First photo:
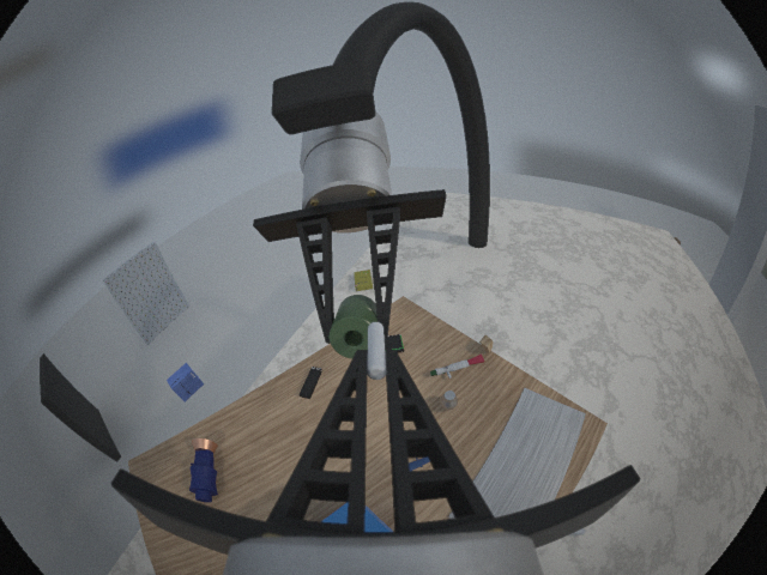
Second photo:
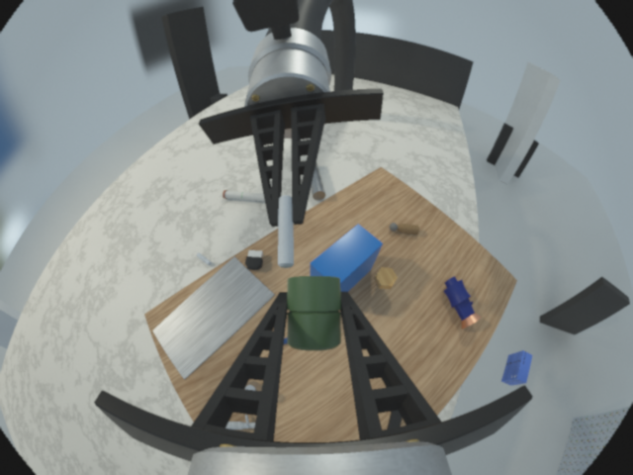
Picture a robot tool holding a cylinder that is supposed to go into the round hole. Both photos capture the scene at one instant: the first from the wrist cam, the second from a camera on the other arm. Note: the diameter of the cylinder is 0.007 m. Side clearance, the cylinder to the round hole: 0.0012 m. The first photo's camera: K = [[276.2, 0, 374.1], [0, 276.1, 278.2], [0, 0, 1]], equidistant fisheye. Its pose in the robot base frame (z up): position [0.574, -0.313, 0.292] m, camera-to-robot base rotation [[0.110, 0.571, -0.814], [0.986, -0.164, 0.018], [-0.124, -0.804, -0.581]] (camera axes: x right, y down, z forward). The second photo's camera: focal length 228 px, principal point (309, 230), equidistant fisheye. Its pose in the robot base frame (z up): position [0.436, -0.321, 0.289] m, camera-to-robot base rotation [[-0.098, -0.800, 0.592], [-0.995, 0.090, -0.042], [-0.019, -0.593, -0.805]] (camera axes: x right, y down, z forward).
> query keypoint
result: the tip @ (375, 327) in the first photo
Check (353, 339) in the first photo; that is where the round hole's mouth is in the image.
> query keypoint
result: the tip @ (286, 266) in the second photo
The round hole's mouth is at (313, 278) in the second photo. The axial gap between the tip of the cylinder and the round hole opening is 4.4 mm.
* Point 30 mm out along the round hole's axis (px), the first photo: (345, 375)
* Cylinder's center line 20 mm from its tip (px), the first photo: (376, 352)
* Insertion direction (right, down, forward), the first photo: [0.03, -0.30, 0.95]
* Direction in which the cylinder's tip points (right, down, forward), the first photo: [-0.01, -0.34, 0.94]
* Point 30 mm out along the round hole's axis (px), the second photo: (313, 218)
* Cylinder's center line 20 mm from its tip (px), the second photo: (285, 224)
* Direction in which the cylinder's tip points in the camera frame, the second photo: [0.04, 0.94, -0.35]
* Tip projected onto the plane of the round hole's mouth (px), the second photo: (285, 276)
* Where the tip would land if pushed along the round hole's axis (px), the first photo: (375, 323)
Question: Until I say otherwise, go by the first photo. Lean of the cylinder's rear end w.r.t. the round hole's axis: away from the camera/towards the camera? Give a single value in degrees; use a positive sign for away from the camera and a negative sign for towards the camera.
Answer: 2
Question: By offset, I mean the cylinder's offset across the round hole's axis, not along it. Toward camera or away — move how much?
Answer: 11 mm away from the camera.
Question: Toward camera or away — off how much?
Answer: 11 mm toward the camera.
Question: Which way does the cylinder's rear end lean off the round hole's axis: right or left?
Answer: Right
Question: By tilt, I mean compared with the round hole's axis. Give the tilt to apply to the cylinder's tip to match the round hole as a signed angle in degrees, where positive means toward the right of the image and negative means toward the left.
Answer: +3°
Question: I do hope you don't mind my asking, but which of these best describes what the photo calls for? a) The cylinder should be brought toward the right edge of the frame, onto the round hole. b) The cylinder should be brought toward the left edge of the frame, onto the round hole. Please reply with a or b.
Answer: b
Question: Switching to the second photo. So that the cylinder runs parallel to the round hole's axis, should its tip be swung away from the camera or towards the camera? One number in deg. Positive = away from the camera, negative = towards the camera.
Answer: 2
